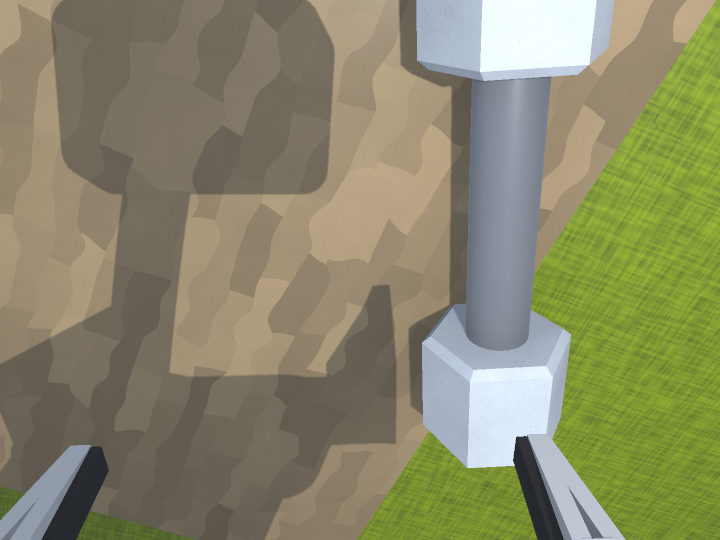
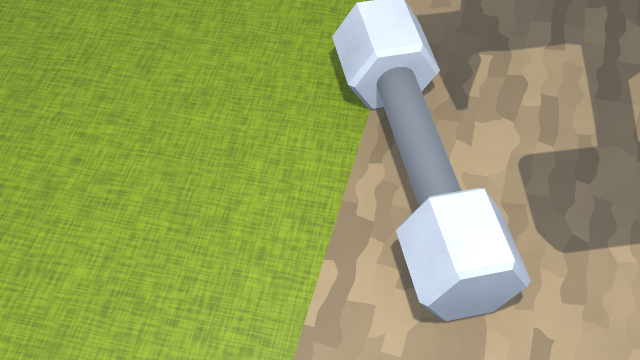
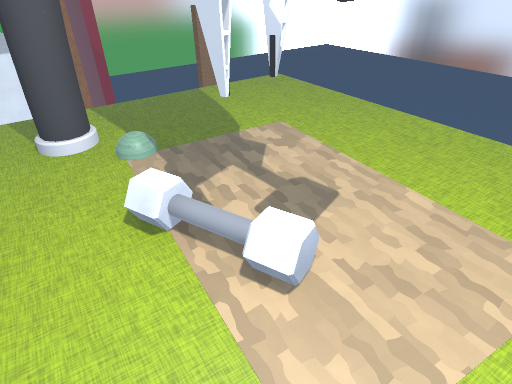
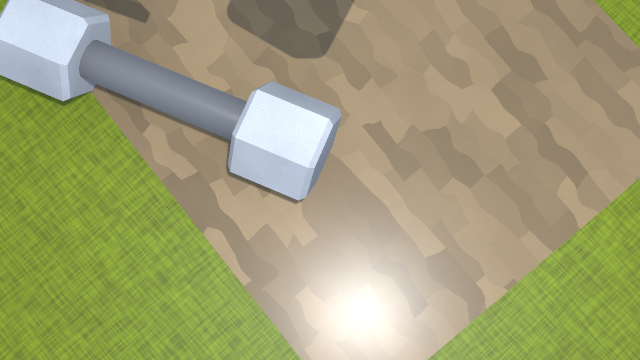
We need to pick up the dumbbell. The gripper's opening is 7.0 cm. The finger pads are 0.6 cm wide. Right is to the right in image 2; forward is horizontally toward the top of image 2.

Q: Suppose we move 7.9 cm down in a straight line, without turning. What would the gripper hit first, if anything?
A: Nothing
